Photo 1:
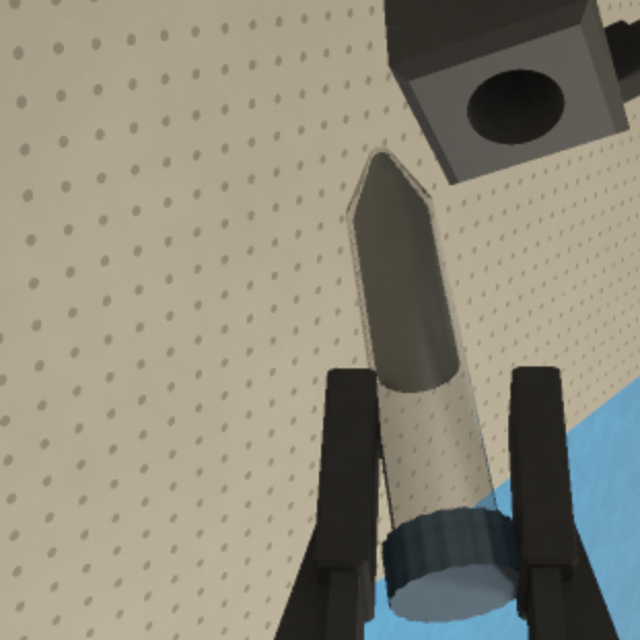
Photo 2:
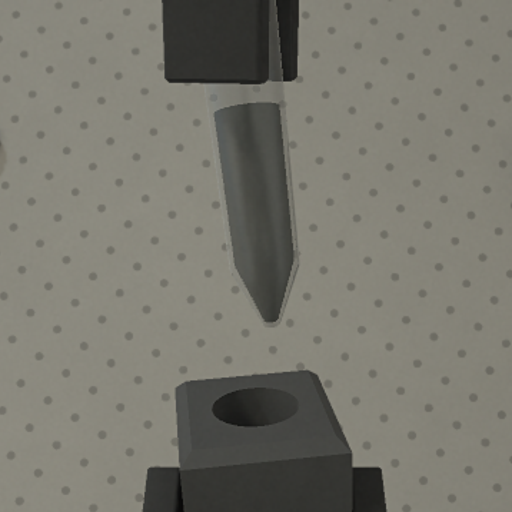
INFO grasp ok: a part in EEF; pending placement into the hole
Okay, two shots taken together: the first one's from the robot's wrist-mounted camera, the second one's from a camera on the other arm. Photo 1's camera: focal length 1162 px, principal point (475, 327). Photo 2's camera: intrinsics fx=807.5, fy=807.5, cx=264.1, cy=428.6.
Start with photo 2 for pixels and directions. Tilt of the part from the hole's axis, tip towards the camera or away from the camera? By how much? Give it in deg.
away, 4°
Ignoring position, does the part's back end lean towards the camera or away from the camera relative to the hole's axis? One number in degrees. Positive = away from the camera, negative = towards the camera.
-4
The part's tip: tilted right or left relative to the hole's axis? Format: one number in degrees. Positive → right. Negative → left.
+4
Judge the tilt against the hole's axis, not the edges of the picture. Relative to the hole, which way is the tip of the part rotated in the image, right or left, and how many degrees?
Right, 4 degrees
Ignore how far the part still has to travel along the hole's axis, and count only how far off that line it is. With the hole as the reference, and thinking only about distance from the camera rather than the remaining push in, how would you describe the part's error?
Further from the camera than the target
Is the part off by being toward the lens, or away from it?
Away from the lens, 17.5 mm.
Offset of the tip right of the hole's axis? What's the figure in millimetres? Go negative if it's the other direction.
+3.1
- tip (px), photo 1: (380, 154)
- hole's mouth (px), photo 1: (515, 108)
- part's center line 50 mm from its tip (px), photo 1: (443, 512)
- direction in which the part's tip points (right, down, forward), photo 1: [-0.17, -0.81, 0.57]
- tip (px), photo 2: (271, 324)
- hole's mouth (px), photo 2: (255, 406)
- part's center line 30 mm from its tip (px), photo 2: (248, 129)
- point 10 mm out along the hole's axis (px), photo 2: (251, 341)
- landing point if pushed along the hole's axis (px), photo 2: (273, 357)
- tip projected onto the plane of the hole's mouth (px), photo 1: (378, 122)
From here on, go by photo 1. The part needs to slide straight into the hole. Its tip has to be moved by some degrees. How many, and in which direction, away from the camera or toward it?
3 degrees, away from the camera.
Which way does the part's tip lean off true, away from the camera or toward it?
Toward
